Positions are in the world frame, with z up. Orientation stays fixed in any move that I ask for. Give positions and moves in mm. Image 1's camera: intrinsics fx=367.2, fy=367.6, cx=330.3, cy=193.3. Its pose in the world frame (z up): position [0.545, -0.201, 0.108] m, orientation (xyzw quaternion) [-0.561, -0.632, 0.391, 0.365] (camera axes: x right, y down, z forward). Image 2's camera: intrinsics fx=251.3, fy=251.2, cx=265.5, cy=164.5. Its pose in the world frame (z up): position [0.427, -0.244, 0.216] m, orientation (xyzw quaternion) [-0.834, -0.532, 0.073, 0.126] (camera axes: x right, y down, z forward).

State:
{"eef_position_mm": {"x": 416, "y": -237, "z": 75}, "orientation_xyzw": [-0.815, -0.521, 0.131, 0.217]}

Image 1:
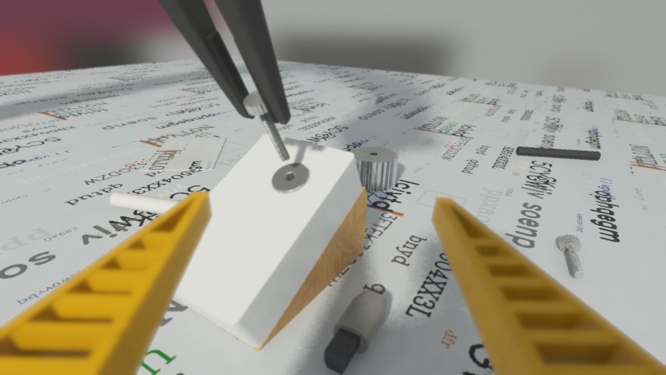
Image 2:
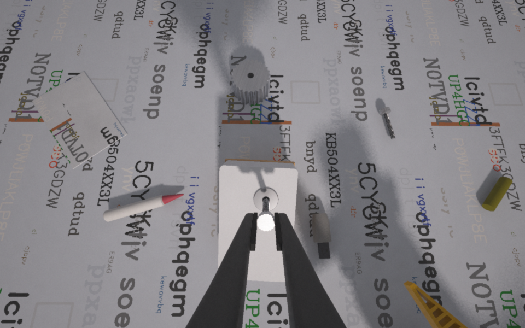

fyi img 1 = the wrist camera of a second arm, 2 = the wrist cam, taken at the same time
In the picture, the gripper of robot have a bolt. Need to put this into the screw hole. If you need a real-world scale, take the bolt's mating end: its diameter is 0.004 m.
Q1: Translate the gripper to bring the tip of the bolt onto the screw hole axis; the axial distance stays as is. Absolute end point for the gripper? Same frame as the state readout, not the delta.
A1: {"x": 417, "y": -238, "z": 74}
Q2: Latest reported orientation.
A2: [-0.815, -0.521, 0.131, 0.217]
